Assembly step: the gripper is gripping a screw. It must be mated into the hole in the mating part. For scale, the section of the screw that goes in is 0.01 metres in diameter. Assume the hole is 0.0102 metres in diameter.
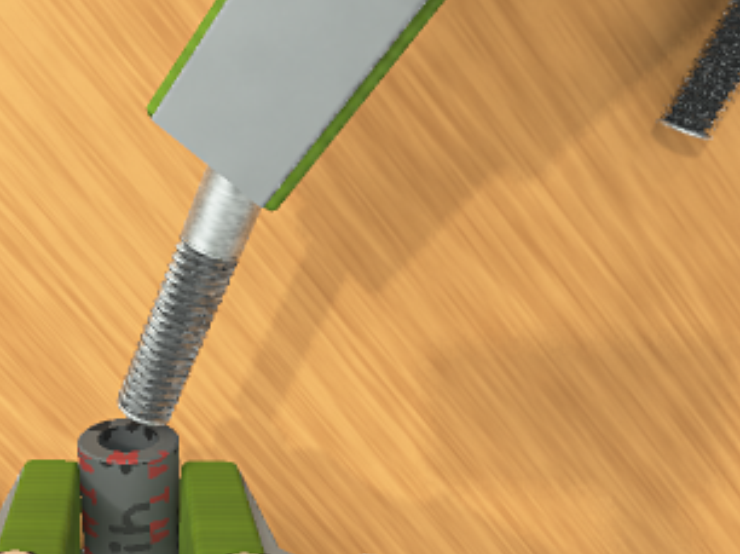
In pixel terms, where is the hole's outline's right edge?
(158, 437)

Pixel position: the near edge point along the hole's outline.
(128, 452)

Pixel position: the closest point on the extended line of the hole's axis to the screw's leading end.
(127, 421)

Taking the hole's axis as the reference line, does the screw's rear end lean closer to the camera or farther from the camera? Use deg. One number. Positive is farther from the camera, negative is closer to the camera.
-8

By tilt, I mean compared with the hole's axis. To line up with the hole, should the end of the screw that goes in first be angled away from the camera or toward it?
toward

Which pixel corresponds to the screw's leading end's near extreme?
(142, 425)

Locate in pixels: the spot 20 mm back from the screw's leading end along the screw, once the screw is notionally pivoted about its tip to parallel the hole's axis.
(139, 295)

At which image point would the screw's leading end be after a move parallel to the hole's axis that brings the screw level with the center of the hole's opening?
(143, 426)

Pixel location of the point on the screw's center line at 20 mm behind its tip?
(185, 307)

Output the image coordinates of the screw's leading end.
(142, 410)

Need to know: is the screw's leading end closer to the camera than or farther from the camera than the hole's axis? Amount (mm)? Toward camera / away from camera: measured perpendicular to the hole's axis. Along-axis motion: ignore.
4.3 mm farther

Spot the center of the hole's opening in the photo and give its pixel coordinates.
(128, 438)
